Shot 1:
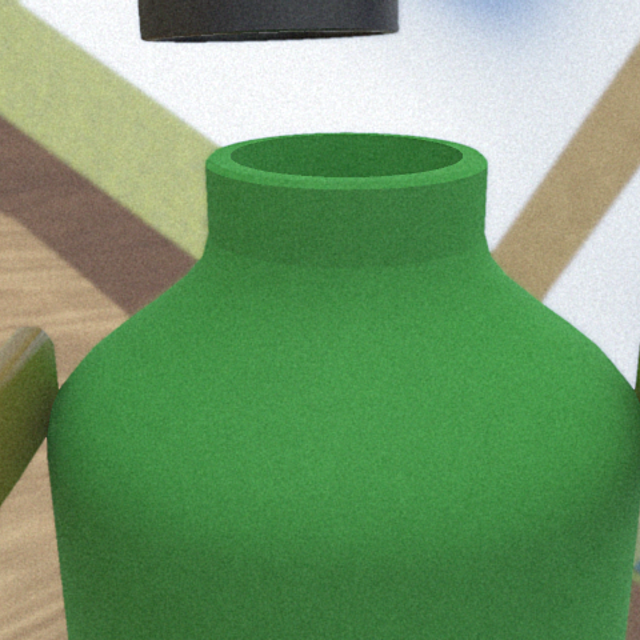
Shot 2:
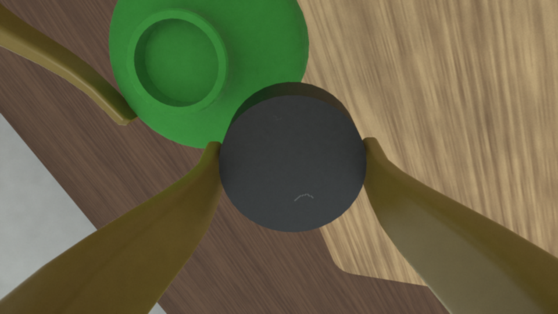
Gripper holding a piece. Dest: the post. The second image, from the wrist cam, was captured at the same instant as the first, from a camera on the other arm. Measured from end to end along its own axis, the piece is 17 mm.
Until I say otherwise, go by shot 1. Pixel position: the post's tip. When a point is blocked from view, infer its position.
(346, 153)

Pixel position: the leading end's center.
(270, 37)

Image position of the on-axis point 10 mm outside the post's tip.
(346, 67)

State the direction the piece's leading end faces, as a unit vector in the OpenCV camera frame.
[0.03, 0.97, 0.26]

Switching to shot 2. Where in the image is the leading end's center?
(291, 146)

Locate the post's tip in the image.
(175, 63)

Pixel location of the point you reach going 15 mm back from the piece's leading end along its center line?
(292, 165)

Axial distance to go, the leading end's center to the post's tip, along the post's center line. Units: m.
0.0100 m

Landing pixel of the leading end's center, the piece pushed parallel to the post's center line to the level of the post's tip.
(294, 137)

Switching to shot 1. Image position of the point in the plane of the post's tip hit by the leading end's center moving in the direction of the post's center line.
(272, 103)

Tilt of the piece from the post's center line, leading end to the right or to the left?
Right

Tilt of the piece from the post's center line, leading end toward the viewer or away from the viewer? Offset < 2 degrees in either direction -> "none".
Toward

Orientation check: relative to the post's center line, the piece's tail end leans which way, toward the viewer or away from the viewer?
Away

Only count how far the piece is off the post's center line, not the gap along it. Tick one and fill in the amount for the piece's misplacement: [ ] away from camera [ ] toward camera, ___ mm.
Away from camera, 43.5 mm

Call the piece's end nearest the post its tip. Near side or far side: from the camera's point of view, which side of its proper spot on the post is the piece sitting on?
Far side

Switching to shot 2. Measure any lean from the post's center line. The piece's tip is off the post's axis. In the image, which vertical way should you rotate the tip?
Down

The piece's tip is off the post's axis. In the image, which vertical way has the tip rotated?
Up
